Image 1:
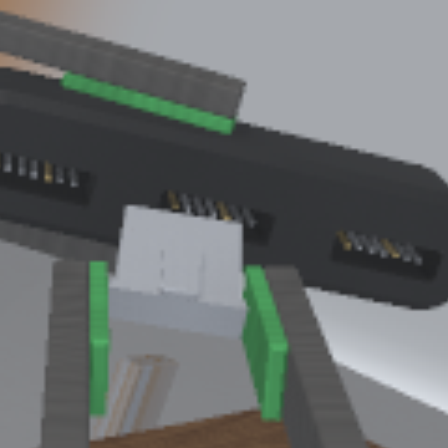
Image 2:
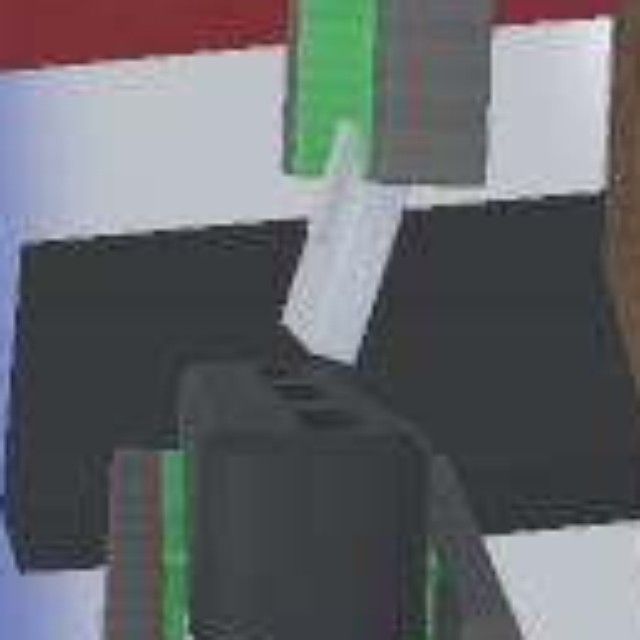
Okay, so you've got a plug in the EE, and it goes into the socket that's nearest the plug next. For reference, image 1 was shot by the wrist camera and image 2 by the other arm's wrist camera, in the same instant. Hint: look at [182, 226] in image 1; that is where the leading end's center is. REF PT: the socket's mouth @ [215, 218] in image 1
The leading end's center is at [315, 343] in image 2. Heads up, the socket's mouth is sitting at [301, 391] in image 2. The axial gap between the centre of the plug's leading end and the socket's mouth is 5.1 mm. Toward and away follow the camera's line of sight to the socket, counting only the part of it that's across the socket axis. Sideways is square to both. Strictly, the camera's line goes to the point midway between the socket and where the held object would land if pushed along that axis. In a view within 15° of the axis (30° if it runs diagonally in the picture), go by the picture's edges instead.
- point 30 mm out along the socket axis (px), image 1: [248, 292]
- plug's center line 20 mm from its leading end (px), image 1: [175, 307]
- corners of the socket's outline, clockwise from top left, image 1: [162, 189], [276, 215], [266, 247], [153, 222]
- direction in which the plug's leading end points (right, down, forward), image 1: [0.10, -0.47, 0.88]
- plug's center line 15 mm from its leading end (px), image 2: [362, 195]
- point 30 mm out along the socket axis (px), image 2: [309, 90]
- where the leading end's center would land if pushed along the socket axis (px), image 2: [313, 396]
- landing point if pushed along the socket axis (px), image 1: [178, 215]

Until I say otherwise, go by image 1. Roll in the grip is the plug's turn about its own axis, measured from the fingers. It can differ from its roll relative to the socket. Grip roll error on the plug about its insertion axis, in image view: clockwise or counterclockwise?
clockwise

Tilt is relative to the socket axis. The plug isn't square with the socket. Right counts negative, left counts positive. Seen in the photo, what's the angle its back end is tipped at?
13°

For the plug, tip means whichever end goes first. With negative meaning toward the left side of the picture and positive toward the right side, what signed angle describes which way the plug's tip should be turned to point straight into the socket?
-13°

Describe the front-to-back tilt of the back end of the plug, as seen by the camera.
Leaning away from the camera

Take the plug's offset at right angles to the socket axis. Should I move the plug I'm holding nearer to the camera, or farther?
I should move it farther.

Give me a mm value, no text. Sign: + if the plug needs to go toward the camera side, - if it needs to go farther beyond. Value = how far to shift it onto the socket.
-3

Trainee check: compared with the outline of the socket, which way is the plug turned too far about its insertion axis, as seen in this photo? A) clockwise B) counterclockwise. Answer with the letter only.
B

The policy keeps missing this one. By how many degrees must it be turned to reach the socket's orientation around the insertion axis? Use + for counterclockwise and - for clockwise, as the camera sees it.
-6°

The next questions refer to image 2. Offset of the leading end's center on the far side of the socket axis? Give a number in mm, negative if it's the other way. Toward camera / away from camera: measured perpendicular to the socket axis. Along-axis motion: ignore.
-6
